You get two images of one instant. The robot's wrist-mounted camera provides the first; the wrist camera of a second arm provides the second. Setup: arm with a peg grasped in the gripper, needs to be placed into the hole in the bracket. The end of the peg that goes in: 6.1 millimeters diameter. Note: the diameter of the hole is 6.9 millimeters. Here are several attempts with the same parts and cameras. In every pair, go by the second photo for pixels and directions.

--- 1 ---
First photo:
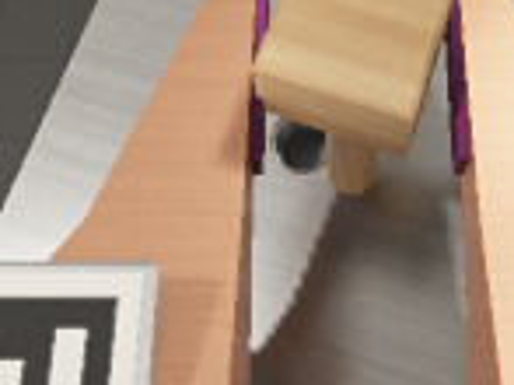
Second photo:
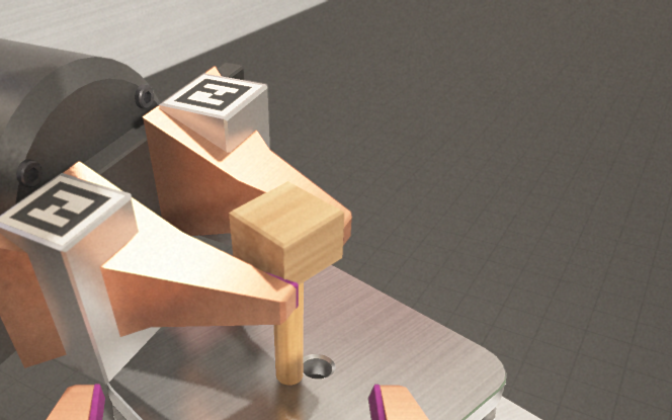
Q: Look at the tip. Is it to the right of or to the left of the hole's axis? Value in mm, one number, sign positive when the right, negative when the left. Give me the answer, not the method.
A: -6.1
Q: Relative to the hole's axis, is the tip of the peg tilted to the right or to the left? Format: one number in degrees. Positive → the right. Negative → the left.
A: 1.1
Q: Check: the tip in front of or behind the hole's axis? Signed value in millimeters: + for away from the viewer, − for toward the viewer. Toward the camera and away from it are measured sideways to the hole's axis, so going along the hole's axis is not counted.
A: -3.8
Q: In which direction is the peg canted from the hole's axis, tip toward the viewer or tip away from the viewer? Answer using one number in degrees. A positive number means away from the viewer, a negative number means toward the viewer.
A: 6.5
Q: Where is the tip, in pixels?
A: [289, 375]
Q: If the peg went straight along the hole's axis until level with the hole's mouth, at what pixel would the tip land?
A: [289, 376]
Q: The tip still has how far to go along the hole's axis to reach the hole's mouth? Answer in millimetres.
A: 0.5 mm

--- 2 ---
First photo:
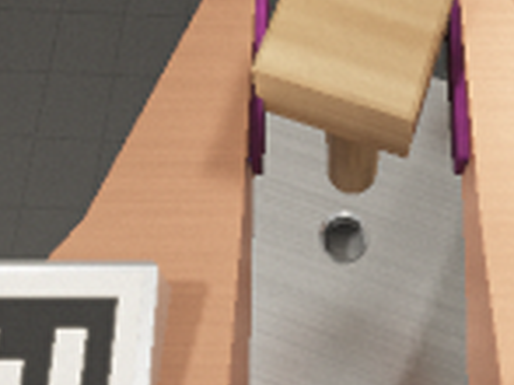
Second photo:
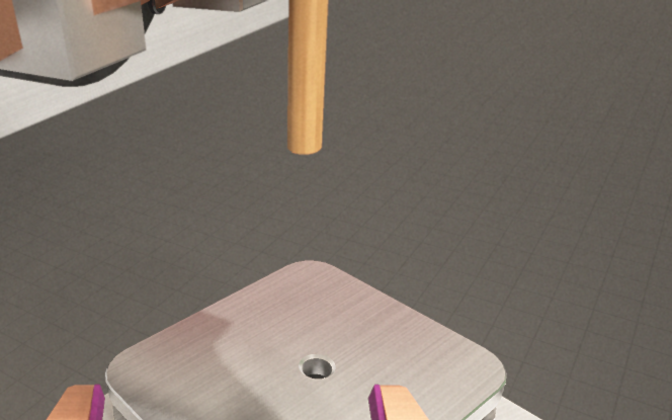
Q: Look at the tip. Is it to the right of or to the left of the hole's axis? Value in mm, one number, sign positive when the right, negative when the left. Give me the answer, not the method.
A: -4.2
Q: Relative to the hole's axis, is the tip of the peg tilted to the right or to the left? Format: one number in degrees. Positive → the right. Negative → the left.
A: 0.0
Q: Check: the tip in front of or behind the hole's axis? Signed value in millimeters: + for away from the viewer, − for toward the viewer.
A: 1.3
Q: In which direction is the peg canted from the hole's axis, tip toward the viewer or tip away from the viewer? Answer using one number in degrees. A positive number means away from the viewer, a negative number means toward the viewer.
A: 0.0
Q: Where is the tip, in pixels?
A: [304, 148]
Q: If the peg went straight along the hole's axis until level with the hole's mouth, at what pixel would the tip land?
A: [298, 361]
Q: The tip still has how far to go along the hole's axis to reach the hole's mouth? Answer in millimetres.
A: 51.4 mm

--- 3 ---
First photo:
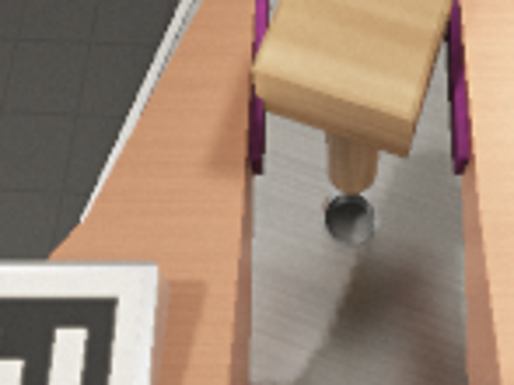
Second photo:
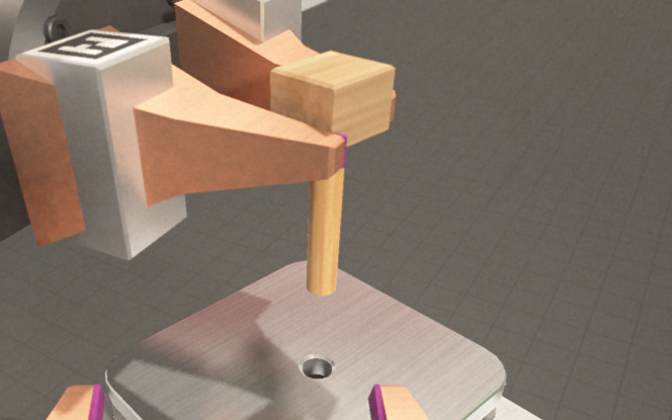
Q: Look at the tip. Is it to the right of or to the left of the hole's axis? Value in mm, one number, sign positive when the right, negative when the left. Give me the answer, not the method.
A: 0.0
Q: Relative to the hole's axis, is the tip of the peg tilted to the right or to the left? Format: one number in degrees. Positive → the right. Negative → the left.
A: 0.0
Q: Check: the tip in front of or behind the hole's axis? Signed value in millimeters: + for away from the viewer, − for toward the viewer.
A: 0.0
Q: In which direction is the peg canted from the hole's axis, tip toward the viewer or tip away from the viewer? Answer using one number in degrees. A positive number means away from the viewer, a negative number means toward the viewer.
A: 0.0
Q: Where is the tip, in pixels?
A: [320, 288]
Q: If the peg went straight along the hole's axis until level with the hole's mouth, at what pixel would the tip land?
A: [317, 366]
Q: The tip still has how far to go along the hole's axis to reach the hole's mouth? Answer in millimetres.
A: 21.7 mm

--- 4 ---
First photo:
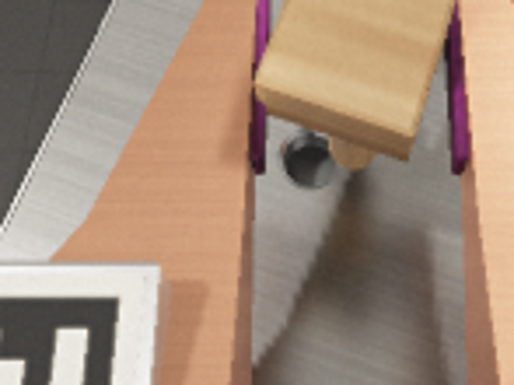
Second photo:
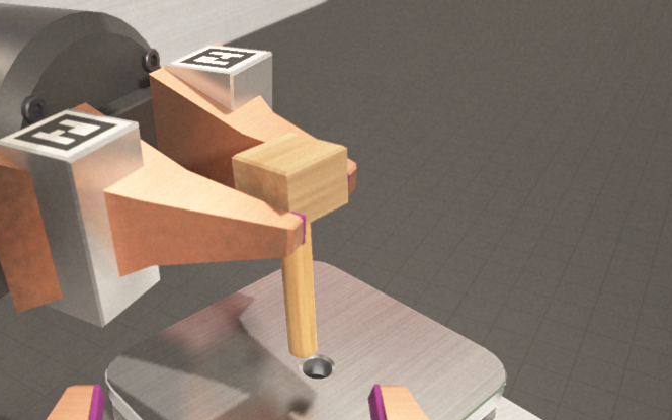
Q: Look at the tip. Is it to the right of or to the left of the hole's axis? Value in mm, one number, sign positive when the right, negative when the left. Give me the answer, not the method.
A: -3.2
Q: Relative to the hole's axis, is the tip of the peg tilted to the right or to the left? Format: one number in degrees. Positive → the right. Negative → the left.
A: 4.8
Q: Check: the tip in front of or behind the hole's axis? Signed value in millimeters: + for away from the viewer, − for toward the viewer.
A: -4.6
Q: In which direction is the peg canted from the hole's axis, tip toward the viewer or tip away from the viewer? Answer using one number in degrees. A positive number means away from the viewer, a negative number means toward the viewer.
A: -2.3
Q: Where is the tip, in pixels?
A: [303, 350]
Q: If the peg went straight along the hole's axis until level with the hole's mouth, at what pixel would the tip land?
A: [302, 379]
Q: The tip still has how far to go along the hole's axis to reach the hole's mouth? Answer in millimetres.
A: 8.7 mm

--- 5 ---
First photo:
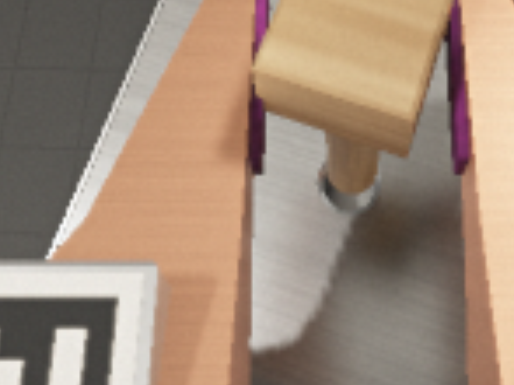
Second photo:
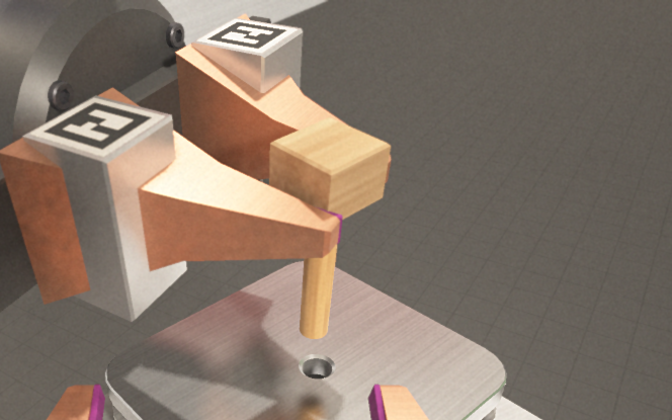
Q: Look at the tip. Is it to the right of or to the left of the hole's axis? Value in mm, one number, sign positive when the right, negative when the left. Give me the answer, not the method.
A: -1.2
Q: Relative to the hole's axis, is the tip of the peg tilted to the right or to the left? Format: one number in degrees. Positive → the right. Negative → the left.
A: -1.9
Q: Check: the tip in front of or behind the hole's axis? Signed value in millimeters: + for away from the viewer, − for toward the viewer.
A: -0.5
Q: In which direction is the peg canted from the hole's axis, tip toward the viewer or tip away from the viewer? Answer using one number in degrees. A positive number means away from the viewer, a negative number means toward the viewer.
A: 5.0
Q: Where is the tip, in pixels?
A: [313, 330]
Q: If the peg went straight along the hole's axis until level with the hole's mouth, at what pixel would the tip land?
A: [311, 367]
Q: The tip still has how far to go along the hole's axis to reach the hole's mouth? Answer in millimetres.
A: 10.9 mm
